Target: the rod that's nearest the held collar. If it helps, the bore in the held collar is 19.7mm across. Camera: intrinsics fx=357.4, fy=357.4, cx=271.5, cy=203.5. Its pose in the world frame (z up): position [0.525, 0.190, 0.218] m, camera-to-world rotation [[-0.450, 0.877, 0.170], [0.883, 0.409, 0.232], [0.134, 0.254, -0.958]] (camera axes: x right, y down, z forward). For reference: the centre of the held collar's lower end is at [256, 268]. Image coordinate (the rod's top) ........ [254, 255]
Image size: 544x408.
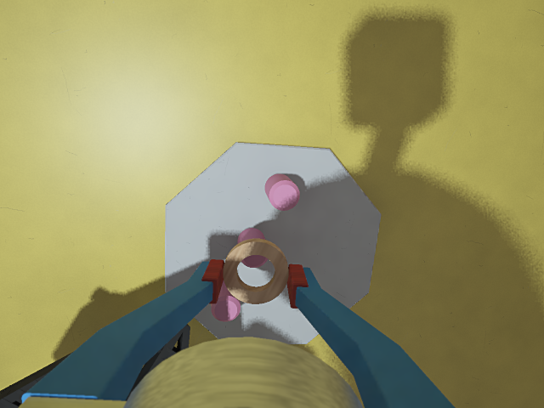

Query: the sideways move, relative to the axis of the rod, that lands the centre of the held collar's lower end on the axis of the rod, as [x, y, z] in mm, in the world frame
[-1.1, 0.2, 0.0]
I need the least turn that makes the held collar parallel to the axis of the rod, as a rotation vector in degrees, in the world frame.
[-8, 1, 0]
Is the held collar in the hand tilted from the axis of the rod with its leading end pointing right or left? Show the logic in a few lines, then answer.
Leading end at [256, 268]
10 mm back along its center line: [255, 276]
If it were straight, that would be at [257, 277]
The difference has a component of 1.9 px left
At about 2.02 px/mm, that's 1.9 / 2.02 = 0.9 mm
Its tail end leans asin(0.9 / 10) = 5° that way, so its leading end points right
Final answer: Right
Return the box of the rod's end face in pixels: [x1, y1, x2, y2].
[242, 244, 266, 266]
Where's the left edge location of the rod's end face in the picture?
[243, 257]
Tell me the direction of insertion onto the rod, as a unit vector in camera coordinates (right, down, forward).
[-0.13, -0.25, 0.96]
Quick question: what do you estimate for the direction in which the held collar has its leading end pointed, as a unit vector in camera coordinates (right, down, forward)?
[-0.02, -0.17, 0.98]
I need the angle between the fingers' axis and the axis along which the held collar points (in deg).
0°
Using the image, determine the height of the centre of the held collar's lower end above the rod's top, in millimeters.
16.0 mm
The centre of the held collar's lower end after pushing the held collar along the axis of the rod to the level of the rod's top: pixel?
[253, 256]
